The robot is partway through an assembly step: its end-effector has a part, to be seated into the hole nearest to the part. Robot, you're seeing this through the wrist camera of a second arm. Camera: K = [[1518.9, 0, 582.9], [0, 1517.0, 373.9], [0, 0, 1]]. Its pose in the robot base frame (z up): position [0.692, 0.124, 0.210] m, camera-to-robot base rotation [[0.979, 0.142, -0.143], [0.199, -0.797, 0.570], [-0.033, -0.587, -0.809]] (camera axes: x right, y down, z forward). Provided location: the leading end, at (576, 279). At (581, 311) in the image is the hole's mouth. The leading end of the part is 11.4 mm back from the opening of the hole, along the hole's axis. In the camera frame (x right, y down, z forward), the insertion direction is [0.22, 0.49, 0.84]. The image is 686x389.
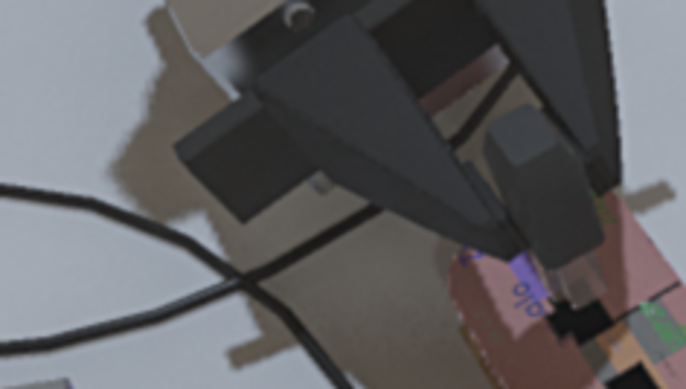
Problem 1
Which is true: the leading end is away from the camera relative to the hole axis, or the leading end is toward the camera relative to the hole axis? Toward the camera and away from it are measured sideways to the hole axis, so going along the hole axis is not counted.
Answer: Toward

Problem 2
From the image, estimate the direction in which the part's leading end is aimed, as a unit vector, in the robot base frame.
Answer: [0.15, 0.12, -0.98]

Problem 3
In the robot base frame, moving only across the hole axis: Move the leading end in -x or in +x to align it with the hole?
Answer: -x

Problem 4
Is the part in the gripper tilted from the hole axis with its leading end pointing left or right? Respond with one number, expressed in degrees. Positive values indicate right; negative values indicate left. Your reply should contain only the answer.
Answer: -1

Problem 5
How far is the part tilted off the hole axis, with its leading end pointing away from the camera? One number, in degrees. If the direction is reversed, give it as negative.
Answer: 0

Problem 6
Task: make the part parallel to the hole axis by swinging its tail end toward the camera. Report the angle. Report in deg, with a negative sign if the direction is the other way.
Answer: 0

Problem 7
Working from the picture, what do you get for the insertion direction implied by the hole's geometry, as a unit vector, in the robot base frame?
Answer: [0.16, 0.13, -0.98]

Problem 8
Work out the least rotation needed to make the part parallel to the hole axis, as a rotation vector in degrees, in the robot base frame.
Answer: [1, -1, 0]

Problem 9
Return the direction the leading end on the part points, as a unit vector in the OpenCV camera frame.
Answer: [0.20, 0.50, 0.84]

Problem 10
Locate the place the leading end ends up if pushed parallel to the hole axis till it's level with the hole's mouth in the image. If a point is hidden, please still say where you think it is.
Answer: (590, 313)
